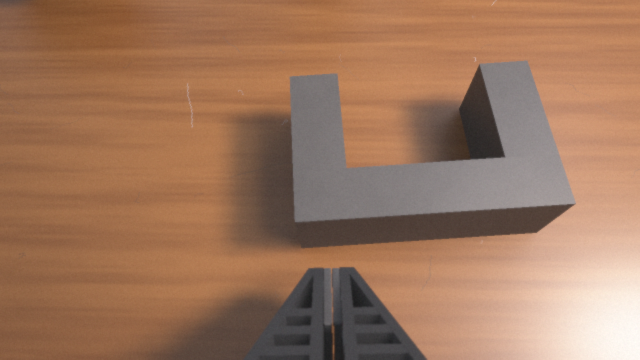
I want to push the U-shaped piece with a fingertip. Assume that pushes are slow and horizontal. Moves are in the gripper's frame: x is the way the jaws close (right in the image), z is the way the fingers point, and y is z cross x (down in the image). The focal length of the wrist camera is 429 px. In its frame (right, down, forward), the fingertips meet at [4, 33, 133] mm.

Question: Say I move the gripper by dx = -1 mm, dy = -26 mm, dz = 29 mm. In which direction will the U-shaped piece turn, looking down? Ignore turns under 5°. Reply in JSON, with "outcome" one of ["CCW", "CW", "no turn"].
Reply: {"outcome": "CW"}
